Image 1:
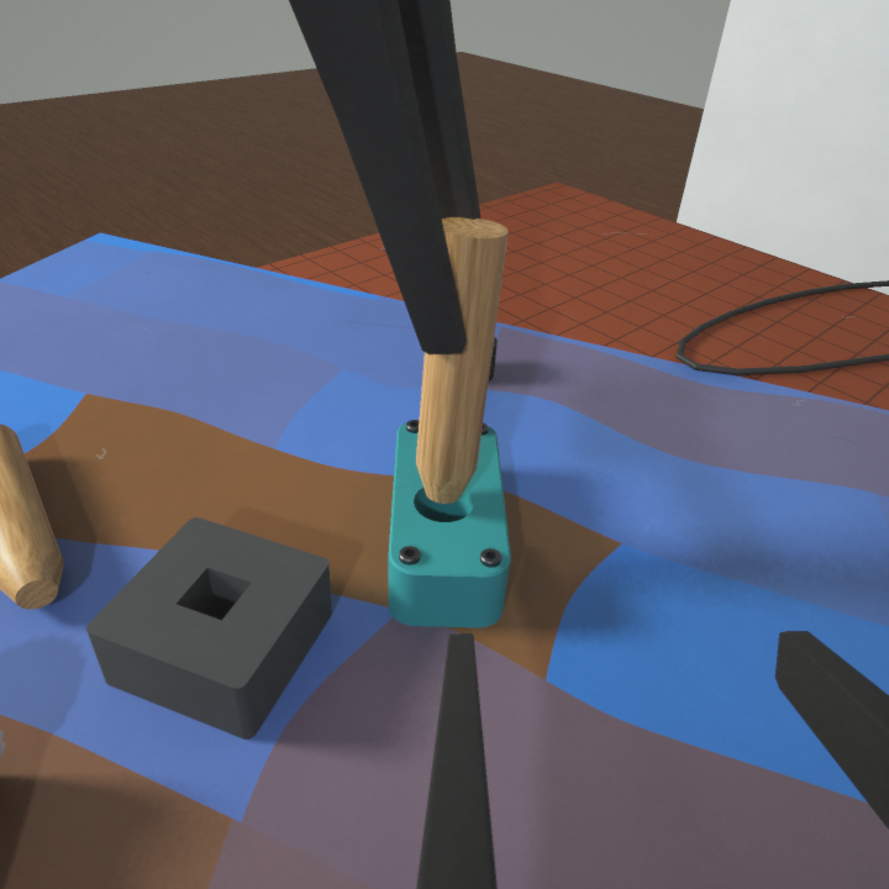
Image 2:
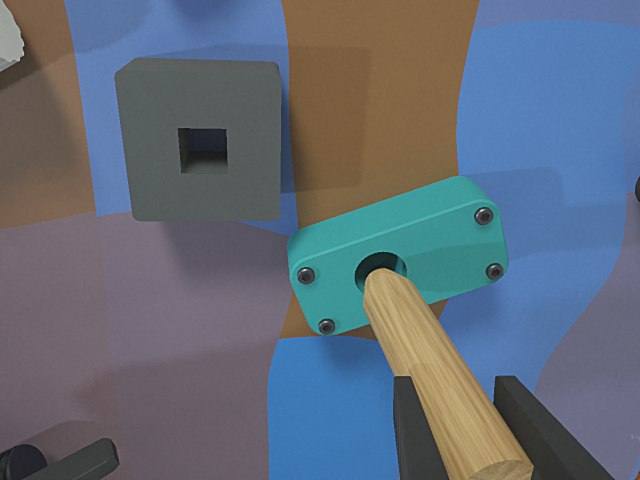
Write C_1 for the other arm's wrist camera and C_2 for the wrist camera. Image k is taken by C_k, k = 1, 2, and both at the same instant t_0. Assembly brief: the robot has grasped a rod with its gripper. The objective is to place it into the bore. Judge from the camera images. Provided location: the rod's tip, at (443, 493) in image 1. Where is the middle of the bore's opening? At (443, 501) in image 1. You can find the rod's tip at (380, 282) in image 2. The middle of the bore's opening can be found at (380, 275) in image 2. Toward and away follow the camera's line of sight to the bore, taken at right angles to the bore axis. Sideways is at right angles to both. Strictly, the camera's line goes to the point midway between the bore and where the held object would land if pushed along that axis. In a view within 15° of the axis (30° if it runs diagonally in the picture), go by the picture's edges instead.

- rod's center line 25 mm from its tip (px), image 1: (451, 414)
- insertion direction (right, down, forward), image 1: [-0.05, 0.80, 0.60]
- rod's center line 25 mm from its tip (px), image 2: (408, 331)
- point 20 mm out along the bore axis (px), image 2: (395, 312)
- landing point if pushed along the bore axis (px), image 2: (377, 275)
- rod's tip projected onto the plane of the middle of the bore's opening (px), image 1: (442, 504)
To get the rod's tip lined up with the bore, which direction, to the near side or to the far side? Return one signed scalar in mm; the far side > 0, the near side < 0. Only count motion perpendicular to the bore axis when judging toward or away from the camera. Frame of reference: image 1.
0.9
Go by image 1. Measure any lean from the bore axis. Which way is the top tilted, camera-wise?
Away from the camera.
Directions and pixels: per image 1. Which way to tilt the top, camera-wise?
Toward the camera.
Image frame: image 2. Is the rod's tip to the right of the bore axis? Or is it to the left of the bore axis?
left
